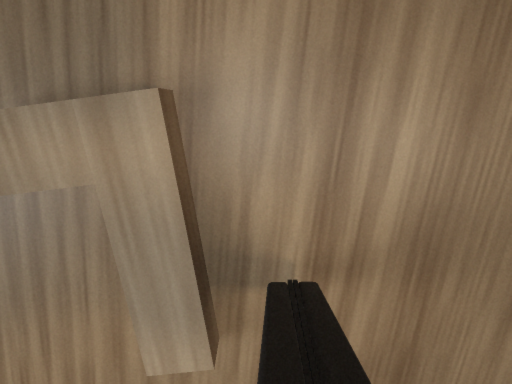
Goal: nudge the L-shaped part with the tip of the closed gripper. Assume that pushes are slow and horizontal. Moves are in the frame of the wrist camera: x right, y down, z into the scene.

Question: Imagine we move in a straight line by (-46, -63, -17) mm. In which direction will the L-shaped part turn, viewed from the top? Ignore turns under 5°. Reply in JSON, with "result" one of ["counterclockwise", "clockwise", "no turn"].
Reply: {"result": "counterclockwise"}
